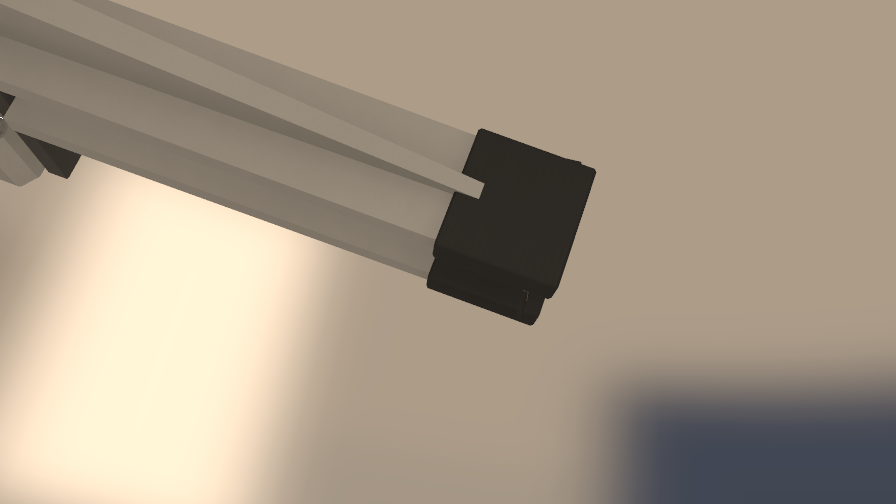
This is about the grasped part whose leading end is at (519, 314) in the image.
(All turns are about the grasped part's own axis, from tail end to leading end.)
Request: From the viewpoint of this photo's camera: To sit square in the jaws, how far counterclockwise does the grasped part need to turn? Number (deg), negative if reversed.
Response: -10

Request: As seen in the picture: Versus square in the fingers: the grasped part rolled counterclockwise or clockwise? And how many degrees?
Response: Counterclockwise, 10°
